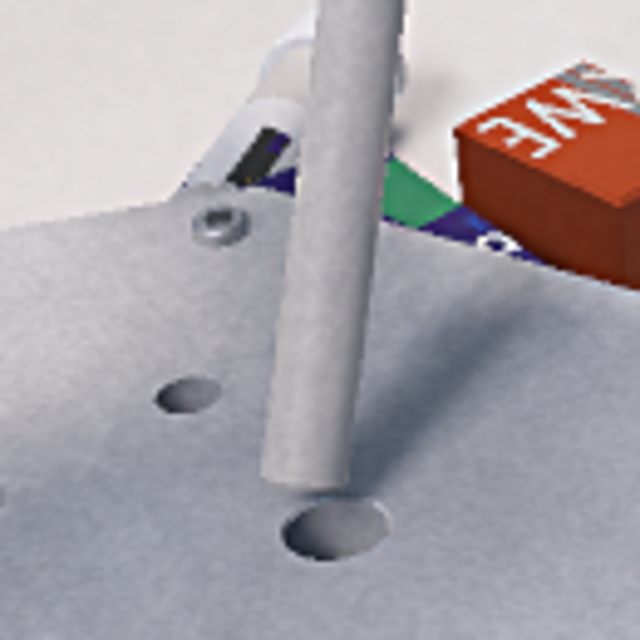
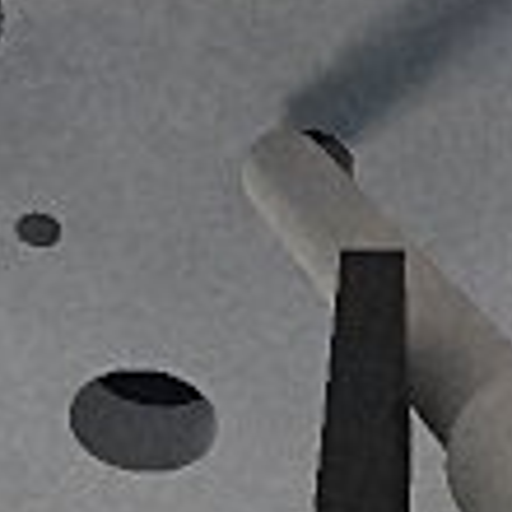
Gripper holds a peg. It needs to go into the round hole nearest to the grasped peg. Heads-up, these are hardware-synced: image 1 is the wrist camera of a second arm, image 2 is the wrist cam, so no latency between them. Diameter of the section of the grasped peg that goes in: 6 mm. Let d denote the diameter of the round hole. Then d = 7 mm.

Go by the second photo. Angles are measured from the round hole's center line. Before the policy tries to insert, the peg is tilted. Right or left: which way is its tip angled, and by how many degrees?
Left, 15 degrees

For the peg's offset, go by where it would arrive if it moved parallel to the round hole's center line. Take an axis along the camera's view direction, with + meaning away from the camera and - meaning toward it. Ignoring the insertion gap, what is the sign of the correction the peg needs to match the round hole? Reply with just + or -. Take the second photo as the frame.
+

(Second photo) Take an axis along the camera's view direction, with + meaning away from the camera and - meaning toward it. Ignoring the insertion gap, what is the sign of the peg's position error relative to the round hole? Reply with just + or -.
-

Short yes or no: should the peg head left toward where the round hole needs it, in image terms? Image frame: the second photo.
No

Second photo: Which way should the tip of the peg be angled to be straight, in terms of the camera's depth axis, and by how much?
Toward the camera, 29°

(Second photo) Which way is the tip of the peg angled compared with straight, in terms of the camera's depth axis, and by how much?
Away from the camera, 29°

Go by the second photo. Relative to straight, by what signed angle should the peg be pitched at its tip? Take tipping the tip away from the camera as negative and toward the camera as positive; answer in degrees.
+29°
